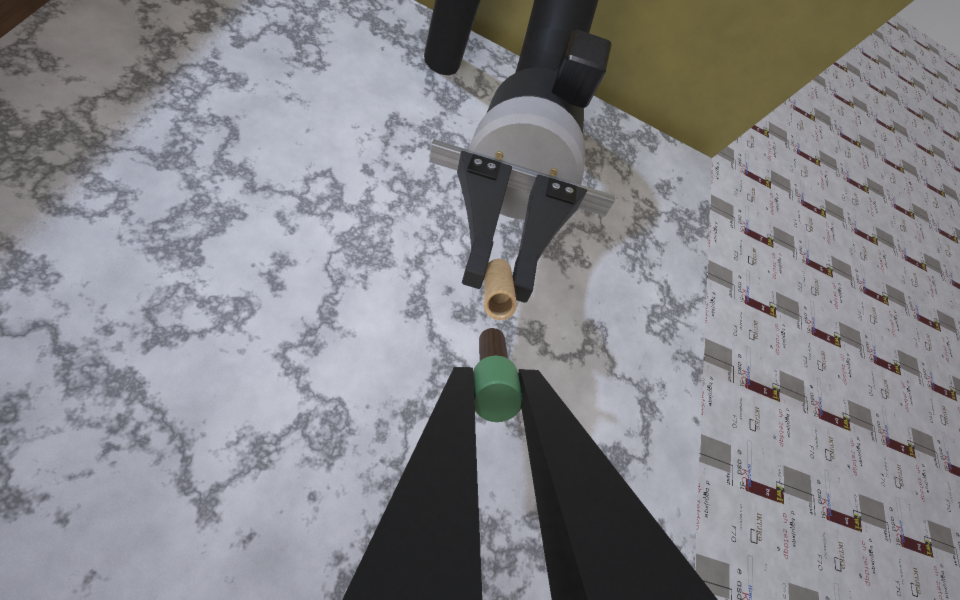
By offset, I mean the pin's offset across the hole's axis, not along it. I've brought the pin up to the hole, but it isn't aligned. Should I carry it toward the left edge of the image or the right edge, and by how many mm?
The right edge, 3.6 mm
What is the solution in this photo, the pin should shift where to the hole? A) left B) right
B
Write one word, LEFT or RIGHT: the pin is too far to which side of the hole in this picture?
LEFT
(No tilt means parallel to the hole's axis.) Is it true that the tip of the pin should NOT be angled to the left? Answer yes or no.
yes
